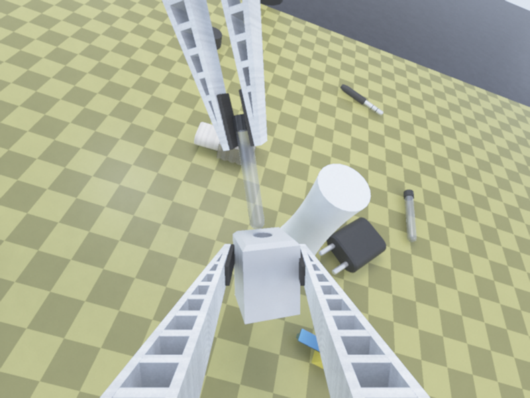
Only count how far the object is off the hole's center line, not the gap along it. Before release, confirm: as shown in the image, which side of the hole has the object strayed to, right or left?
Left
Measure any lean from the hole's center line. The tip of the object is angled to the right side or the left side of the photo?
It is angled to the right side.
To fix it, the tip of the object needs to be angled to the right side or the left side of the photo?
It needs to be angled to the left side.
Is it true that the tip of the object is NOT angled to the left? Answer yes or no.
yes
